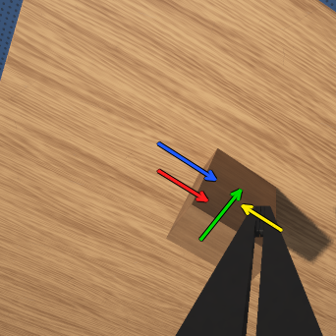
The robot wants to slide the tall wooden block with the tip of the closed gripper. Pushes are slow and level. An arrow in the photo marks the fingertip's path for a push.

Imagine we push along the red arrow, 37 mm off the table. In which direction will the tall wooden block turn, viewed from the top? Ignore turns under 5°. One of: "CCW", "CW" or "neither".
CCW
